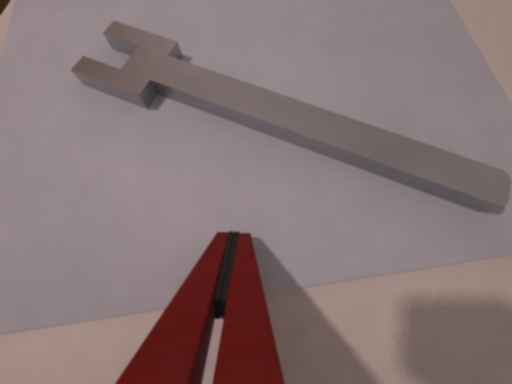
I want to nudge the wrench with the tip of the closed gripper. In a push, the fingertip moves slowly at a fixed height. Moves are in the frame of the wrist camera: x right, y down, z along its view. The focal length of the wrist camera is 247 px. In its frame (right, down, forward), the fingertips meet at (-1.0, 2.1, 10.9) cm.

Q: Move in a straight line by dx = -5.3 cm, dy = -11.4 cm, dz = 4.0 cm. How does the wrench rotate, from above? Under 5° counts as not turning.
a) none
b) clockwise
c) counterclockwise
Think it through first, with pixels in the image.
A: The push goes from (234, 239) to (151, 38).
In the image, it goes mostly up.
The center of mass is at (258, 109).
The push's line passes left of the center of mass.
Pushing up, left of the center of mass, turns it clockwise.
Answer: b

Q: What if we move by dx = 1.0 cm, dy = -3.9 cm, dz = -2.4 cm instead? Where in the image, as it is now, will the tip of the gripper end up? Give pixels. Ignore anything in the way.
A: (258, 138)

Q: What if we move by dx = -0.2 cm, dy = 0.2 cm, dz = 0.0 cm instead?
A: (229, 243)

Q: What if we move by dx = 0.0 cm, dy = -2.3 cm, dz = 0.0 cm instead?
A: (234, 186)
